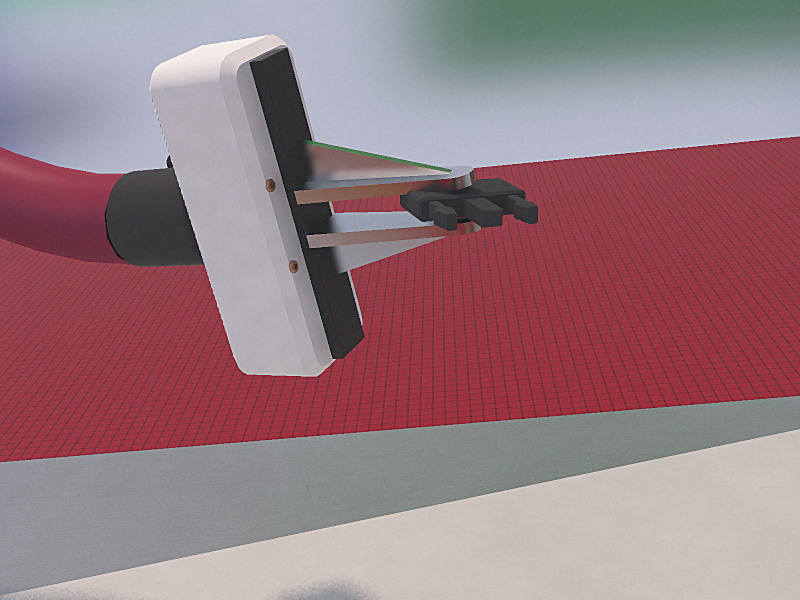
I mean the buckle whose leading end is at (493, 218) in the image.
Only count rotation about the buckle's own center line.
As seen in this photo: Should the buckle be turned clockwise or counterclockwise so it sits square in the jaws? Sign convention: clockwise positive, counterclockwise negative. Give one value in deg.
-13
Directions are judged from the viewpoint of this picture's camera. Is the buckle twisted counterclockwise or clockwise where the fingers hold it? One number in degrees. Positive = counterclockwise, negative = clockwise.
-13
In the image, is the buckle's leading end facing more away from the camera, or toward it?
Toward
